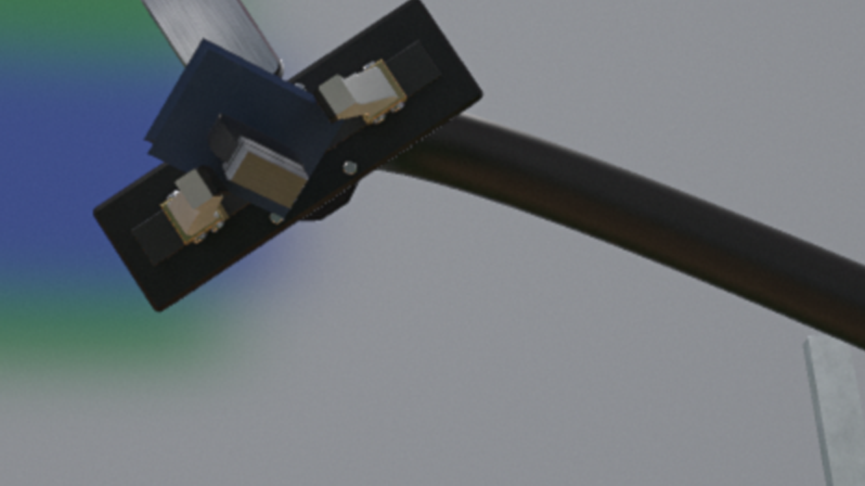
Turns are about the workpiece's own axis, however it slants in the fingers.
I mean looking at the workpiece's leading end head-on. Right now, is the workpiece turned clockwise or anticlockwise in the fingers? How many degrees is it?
27° anticlockwise

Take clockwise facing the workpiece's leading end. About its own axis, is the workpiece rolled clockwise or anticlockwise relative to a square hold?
Anticlockwise

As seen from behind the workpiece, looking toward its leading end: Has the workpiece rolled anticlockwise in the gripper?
No

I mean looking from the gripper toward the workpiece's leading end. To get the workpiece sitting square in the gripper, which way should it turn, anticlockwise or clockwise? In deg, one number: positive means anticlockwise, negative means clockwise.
27
